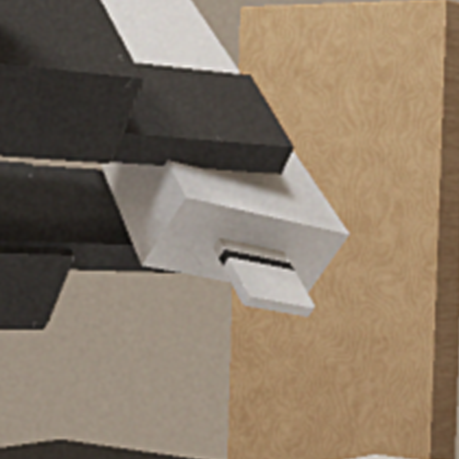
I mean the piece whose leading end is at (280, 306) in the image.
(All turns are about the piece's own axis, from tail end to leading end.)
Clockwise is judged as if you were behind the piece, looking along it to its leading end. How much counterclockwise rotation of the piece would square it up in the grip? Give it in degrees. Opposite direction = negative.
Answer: -10
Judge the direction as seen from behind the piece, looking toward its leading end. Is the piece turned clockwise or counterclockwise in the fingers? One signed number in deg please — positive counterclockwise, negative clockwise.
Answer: +10
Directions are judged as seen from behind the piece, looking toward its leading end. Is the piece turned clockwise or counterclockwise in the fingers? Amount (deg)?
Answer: 10 deg counterclockwise
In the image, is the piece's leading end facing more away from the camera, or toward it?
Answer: Toward
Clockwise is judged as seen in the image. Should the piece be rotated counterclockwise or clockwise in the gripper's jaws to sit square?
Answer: Counterclockwise
